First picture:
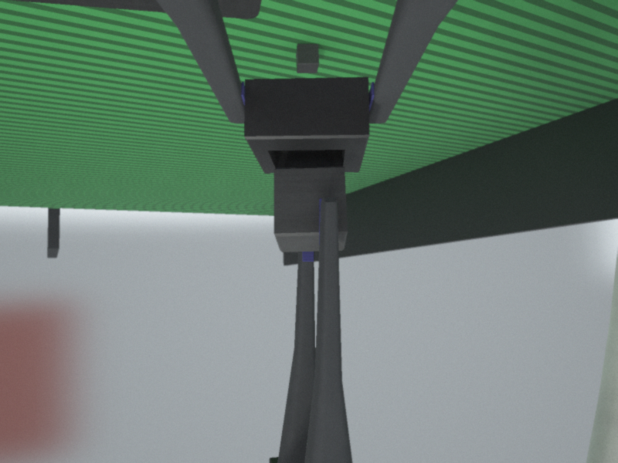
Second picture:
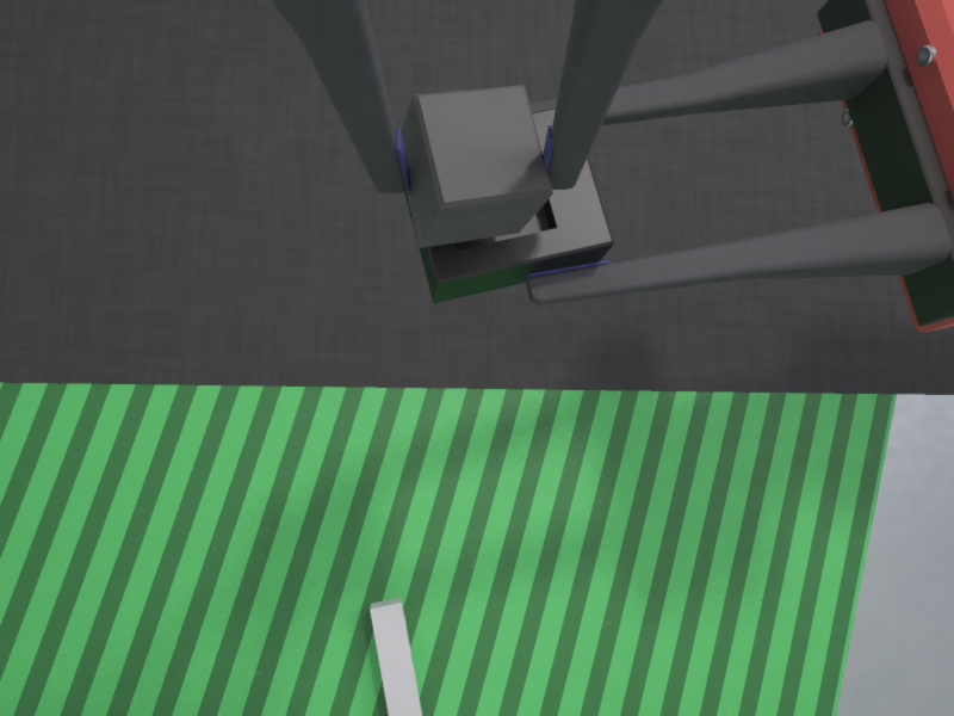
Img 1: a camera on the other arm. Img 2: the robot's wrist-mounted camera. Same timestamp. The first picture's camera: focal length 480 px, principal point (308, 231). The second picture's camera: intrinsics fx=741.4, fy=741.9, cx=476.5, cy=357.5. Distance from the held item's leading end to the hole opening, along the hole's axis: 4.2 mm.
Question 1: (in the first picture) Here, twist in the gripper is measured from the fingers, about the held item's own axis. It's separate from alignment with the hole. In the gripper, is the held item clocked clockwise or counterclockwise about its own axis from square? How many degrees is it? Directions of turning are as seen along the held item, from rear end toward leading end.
13° counterclockwise
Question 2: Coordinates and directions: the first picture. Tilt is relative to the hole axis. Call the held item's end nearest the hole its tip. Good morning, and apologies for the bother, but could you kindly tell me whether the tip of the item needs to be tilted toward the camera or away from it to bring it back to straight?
Toward
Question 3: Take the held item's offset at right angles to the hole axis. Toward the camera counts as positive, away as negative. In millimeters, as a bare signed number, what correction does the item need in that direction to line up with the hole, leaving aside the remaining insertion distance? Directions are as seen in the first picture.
8.9
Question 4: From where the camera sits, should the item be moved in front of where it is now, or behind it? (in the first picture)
in front
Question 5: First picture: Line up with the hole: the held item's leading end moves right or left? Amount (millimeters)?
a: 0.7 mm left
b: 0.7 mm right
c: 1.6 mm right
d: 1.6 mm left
a
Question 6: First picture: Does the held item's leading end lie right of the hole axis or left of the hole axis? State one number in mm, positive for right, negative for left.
0.7
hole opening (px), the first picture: (307, 160)
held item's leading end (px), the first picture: (309, 179)
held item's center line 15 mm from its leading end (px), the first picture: (310, 220)
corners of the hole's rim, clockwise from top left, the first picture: (267, 150), (345, 149), (342, 168), (275, 169)
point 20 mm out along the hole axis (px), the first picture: (308, 221)
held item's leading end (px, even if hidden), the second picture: (457, 192)
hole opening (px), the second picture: (494, 190)
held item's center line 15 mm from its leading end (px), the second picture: (474, 161)
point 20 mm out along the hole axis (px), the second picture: (506, 149)
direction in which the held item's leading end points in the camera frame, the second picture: [-0.25, 0.19, 0.95]
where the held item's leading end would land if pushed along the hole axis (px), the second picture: (455, 200)
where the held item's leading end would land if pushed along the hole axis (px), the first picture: (309, 167)
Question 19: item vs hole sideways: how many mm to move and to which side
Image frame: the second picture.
7.8 mm, right
